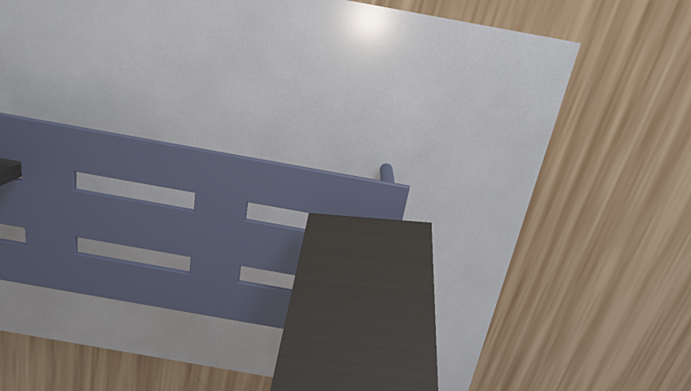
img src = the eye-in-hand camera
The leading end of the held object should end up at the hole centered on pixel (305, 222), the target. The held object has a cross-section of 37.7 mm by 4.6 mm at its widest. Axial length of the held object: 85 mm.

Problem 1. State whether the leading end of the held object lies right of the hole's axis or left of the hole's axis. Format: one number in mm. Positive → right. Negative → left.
19.9

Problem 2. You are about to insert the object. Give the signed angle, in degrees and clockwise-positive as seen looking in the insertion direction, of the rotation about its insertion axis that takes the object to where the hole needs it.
+7°

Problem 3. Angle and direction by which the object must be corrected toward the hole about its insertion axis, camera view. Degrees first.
7° clockwise

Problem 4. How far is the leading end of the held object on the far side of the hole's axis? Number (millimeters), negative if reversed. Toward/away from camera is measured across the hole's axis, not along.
-6.2

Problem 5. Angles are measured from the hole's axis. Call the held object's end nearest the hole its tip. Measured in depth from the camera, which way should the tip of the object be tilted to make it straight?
Away from the camera
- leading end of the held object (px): (369, 222)
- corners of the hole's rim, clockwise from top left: (246, 202), (367, 223), (363, 241), (244, 220)
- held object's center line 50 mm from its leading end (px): (355, 374)
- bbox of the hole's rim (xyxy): [244, 202, 367, 241]
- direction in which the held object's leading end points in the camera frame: [0.10, -0.68, 0.73]
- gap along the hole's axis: 6.4 mm
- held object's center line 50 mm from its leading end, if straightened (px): (369, 313)
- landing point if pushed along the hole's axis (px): (369, 214)
